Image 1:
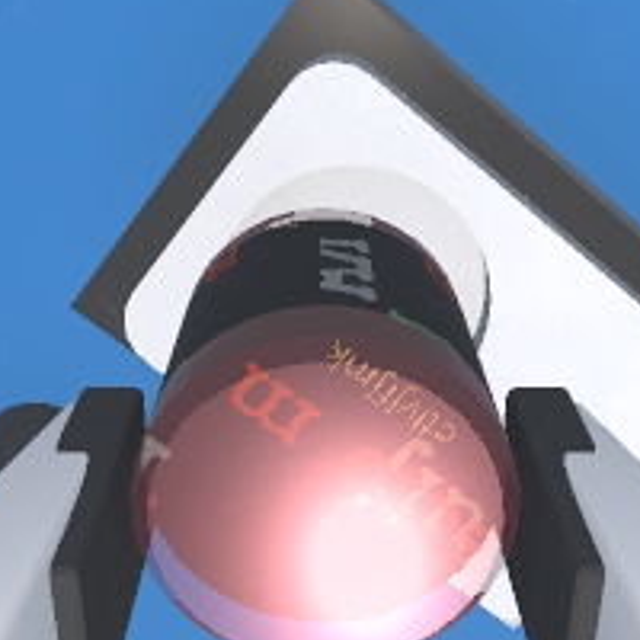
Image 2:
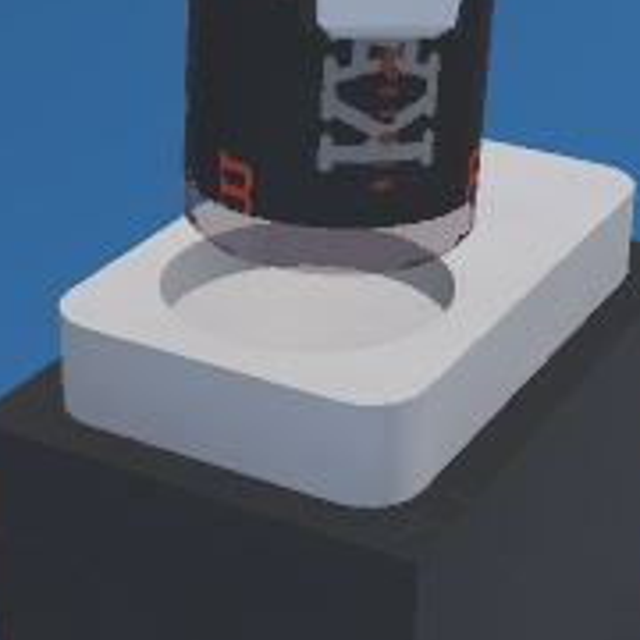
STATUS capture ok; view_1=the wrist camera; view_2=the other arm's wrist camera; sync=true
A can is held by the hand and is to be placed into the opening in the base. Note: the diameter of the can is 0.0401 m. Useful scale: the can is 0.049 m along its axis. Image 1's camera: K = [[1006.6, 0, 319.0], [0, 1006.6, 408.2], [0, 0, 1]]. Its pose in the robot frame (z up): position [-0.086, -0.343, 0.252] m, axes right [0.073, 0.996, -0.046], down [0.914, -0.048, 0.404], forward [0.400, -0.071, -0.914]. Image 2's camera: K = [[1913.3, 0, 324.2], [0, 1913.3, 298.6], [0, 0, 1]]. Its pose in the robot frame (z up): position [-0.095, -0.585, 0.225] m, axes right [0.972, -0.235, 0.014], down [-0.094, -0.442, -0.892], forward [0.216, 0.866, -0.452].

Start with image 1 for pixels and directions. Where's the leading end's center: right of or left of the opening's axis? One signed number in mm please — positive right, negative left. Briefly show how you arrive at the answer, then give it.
Leading end at (323, 340), opening at (352, 304)
Gap along the axis ≈ 10.8 mm
Pushed straight in, it lands at (326, 316)
Its miss has a component of 24.8 px left
Scale that way ≈ 6.49 px/mm
Offset = 24.8 / 6.49 = 3.8 mm
So: -3.8

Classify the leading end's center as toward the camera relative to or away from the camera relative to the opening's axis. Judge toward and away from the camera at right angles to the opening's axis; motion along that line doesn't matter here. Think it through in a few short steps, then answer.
Image 1: leading end at (323, 340), opening at (352, 304)
Image 2: leading end at (328, 223), opening at (307, 282)
Let g be the gap along the axis, d the offset away from image 1's camera, and s the offset to the right in image 1
s ≈ -3.8 mm
In image 1 it looks 5.4 mm out along the axis: 0.31 g + 0.95 d + 0.04 s = 5.4
In image 2 it looks 8.1 mm out along the axis: 0.9 g + 0.04 d + 0.44 s = 8.1
Solving: g = 10.8 mm, d = 2.3 mm
So: away

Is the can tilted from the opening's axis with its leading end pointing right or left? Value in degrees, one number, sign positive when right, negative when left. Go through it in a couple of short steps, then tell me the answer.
Leading end at (323, 340)
30 mm back along its center line: (324, 438)
If it were straight, that would be at (312, 427)
The difference has a component of 12.5 px right
At about 8.49 px/mm, that's 12.5 / 8.49 = 1.5 mm
Its back end leans asin(1.5 / 30) = 3° that way, so its leading end points left
So: -3

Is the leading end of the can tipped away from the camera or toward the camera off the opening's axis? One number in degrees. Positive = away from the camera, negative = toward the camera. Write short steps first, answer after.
If it were straight, the can would be seen about 20° from end-on
It's seen about 23° from end-on
Its back end leans 23 - 20 = 3° away from the camera, so its leading end points toward the camera
So: -3

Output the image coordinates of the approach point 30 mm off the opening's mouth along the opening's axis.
(348, 377)

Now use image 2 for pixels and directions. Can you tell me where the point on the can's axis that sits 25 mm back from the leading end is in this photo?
(337, 48)

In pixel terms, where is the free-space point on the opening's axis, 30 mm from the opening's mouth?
(310, 83)

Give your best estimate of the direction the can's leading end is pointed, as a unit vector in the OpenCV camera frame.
[-0.05, 0.91, 0.40]

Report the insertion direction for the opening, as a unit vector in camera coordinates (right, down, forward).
[-0.01, 0.89, 0.45]

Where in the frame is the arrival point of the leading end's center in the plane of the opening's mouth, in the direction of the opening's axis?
(326, 293)
